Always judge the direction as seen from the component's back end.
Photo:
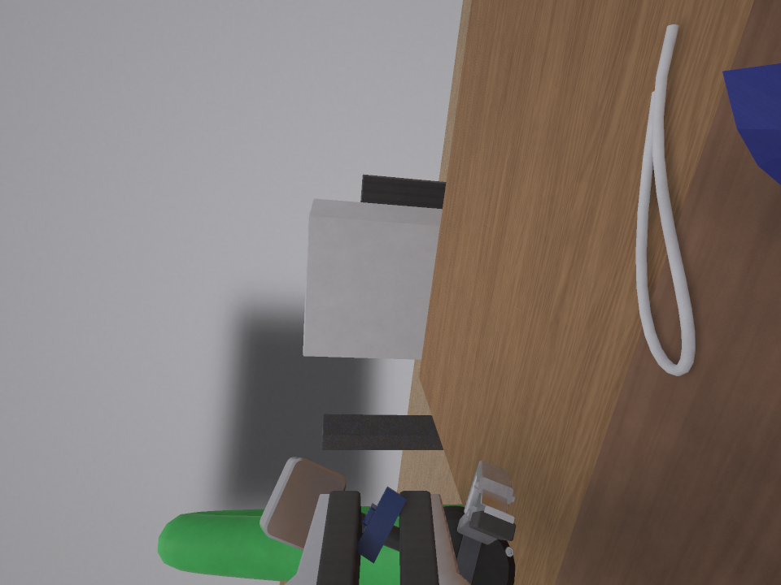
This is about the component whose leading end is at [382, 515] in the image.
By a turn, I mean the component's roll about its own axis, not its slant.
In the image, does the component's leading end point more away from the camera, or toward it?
away
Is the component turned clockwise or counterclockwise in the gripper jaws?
clockwise
